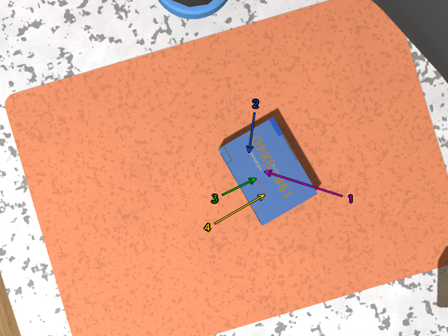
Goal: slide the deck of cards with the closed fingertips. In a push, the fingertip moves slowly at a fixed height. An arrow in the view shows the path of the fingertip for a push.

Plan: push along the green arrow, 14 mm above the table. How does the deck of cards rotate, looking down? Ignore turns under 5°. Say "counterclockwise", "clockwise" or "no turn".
no turn

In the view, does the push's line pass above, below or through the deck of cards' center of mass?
Through it

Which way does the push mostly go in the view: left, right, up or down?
right

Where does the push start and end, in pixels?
From (222, 194) to (255, 178)
